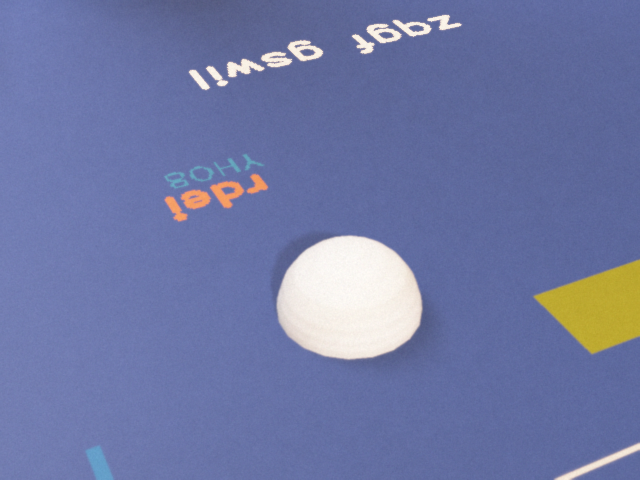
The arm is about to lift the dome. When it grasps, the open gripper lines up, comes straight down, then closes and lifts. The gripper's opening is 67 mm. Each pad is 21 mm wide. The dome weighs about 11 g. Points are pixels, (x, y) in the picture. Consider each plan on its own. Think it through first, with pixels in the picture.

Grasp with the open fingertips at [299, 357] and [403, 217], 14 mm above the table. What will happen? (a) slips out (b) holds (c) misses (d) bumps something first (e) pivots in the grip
Way in: clear.
The fingers overlap it by 7 mm from their tips.
They meet a corner or a slope.
That's too steep for friction to hold.
Answer: a

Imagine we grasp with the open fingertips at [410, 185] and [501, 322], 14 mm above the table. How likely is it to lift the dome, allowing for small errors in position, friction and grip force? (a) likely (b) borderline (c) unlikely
Way in: clear.
Between the pads: nothing. They close 6 mm to the side of it.
Answer: c

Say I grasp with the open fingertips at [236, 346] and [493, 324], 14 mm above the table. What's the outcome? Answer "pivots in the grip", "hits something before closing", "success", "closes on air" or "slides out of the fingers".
Way in: clear.
Between the pads: nothing. They close 1 mm to the side of it.
Answer: closes on air
